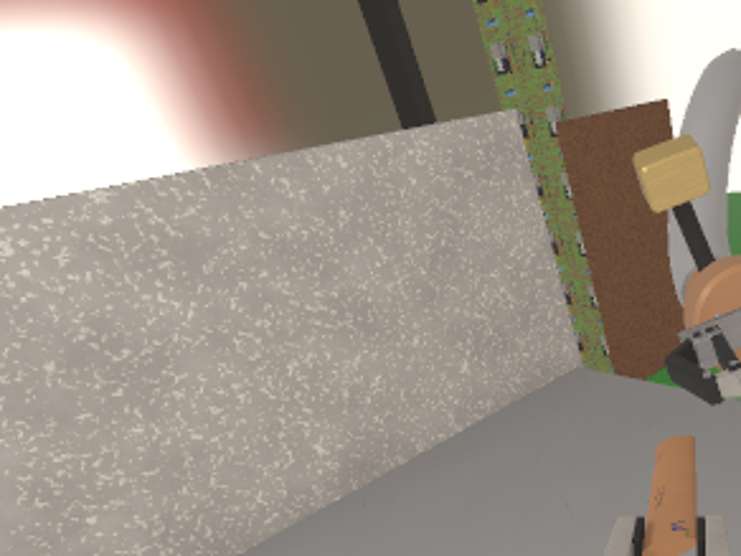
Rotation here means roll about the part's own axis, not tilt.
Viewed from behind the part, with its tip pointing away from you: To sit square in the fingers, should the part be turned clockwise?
Yes
